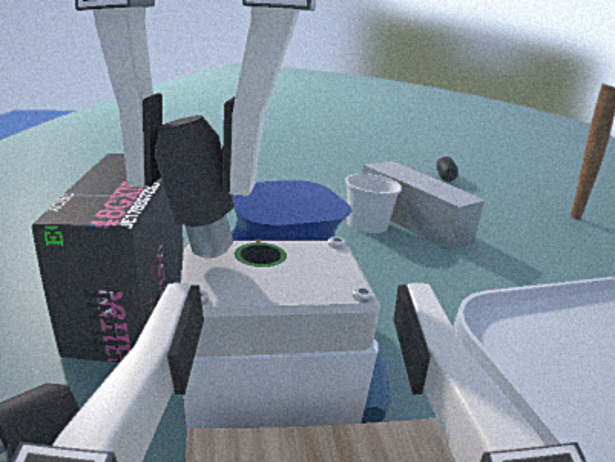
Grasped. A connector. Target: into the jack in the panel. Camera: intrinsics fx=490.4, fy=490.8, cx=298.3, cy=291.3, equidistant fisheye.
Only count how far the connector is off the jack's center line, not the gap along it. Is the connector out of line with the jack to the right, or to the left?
left
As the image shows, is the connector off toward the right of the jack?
No
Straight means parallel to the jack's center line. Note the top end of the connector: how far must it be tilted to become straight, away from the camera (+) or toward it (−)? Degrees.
-3°
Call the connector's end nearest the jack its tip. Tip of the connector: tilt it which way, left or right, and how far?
14° to the left
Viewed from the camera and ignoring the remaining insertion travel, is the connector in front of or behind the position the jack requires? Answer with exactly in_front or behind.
in_front
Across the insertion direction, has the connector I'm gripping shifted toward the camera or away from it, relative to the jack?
It has shifted toward the camera.
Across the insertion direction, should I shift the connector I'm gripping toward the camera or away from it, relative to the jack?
I should shift it away from the camera.
